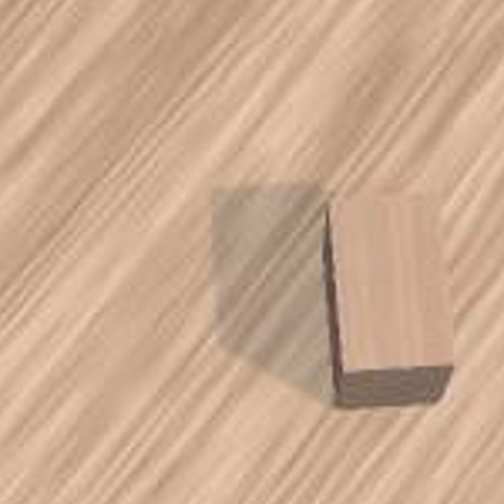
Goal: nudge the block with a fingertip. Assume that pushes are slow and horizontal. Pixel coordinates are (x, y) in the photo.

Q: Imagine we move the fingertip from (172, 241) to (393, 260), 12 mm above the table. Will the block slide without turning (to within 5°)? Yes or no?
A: No
